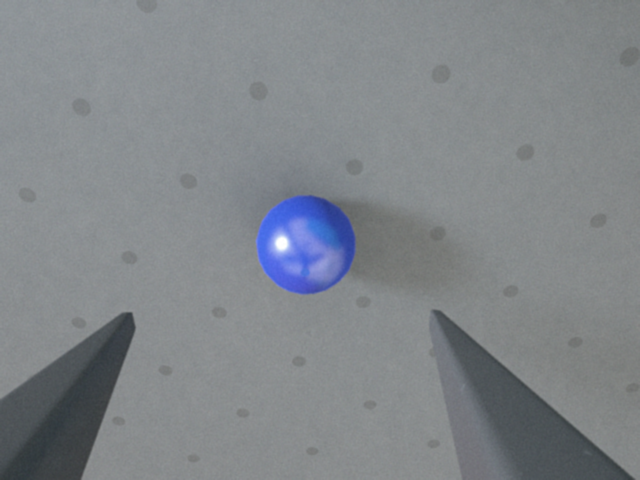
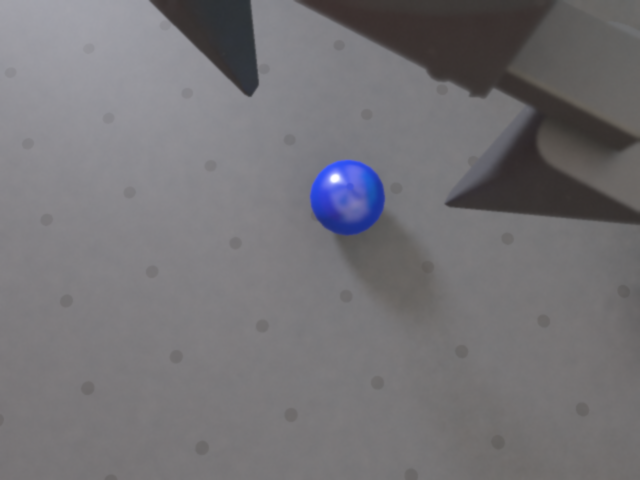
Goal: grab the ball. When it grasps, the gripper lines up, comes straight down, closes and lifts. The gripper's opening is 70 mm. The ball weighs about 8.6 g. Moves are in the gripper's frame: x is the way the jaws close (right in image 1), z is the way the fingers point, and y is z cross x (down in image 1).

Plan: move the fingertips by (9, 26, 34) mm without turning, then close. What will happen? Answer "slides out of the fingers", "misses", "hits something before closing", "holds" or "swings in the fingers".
misses
